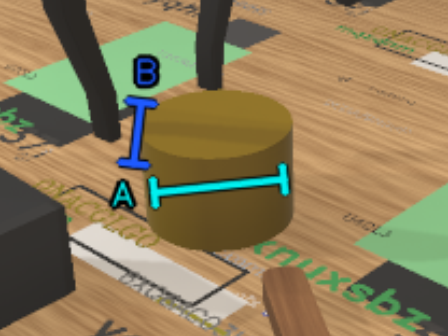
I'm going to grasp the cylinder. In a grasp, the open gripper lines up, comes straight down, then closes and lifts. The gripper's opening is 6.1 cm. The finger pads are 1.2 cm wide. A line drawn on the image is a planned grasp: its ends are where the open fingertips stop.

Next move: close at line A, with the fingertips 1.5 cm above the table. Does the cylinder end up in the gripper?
No
